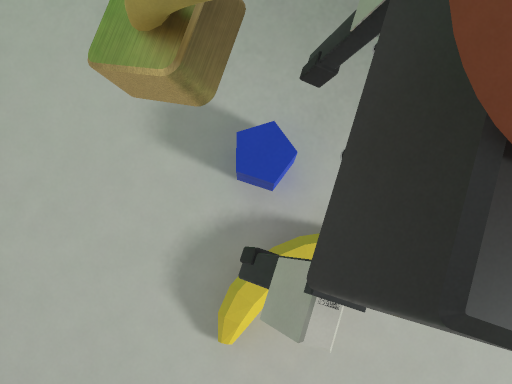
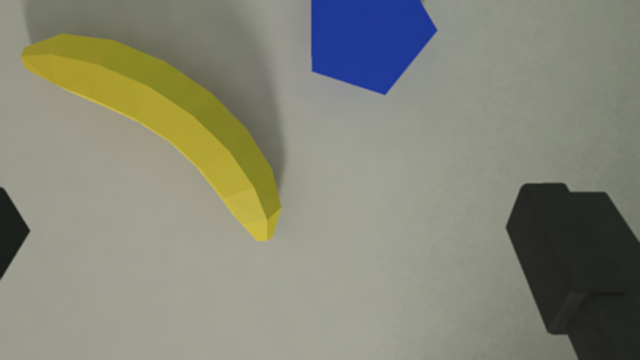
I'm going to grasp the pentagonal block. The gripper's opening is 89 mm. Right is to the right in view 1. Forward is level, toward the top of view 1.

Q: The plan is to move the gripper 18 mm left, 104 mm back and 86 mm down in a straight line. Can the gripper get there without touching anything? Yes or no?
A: Yes
